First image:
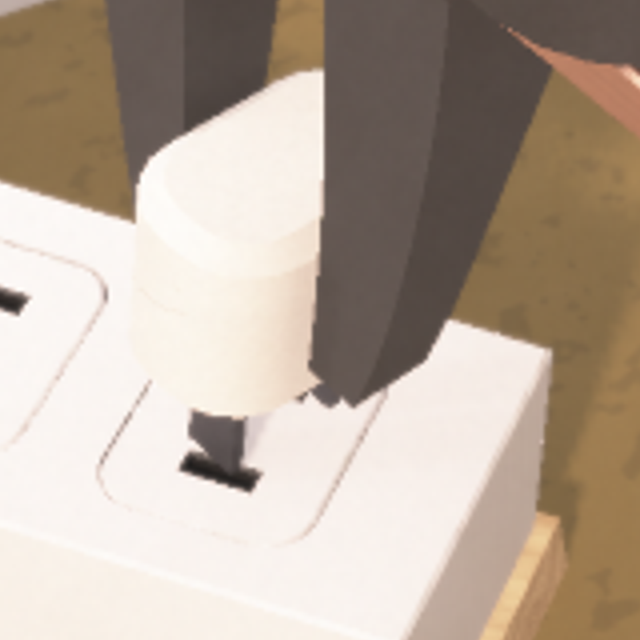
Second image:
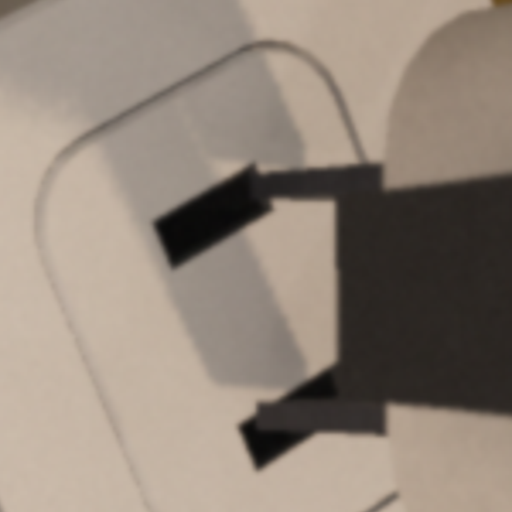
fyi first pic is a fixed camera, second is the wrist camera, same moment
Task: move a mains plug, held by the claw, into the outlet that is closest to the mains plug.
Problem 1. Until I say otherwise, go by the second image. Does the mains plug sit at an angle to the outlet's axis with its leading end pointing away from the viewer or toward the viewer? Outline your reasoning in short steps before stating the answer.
If it were straight, the mains plug would be seen about 37° from end-on
It's seen about 41° from end-on
Its rear end leans 41 - 37 = 4° away from the viewer, so its leading end points toward the viewer
Answer: toward

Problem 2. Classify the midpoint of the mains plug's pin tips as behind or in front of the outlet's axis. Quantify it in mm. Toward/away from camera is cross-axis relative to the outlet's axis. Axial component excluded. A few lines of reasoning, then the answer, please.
The second image: leading end at x=292, y=300, outlet at x=255, y=317
The first image: leading end at x=264, y=421, outlet at x=246, y=425
Let g be the gap along the axis, d the offset away from the second image's camera, and s the offset downward in the second image
s ≈ -0.9 mm
In the second image it looks 2.0 mm out along the axis: 0.6 g + 0.8 d = 2.0
In the first image it looks 0.4 mm out along the axis: 0.65 g - 0.57 d - 0.5 s = 0.4
Solving: g = 1.3 mm, d = 1.5 mm
Answer: 1.5 mm behind

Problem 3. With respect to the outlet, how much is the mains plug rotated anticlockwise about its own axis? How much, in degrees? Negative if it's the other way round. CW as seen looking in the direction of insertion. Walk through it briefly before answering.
Across its leading end, its midline runs from x=290, y=174 to x=294, y=426
Matched to the outlet, that would run from x=247, y=186 to x=336, y=411
So it's rolled about 26° clockwise
Answer: -26
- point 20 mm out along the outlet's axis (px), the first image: x=249, y=289
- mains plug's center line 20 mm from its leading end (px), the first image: x=278, y=292
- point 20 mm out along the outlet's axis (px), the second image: x=504, y=317
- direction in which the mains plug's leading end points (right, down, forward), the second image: [-0.50, 0.02, 0.87]
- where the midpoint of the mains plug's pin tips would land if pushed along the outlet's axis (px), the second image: x=278, y=300
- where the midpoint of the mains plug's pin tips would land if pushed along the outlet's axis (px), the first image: x=264, y=430
